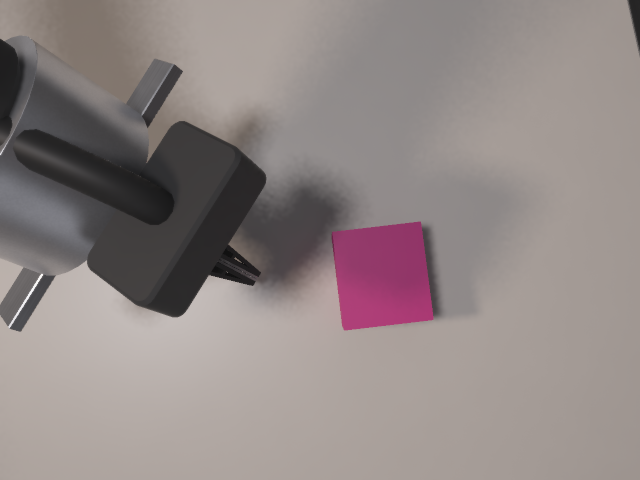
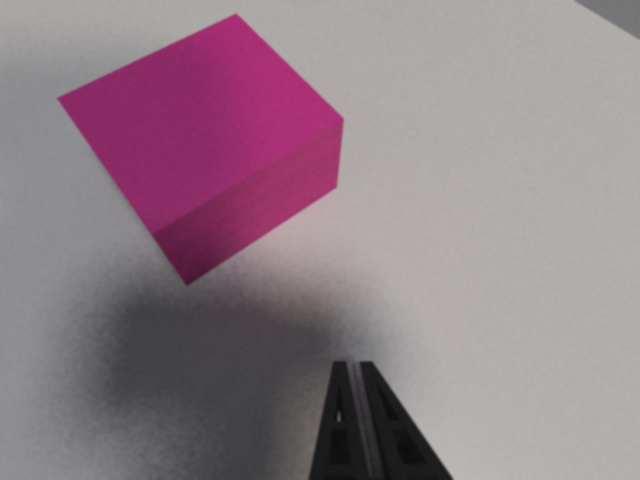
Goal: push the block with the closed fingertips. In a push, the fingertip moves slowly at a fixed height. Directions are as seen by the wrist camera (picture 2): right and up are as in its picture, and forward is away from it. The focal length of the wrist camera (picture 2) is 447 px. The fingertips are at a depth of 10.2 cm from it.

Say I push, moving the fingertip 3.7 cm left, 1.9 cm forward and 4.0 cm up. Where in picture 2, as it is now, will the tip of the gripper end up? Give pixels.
[211, 201]

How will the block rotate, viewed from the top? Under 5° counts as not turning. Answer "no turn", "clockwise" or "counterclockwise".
clockwise
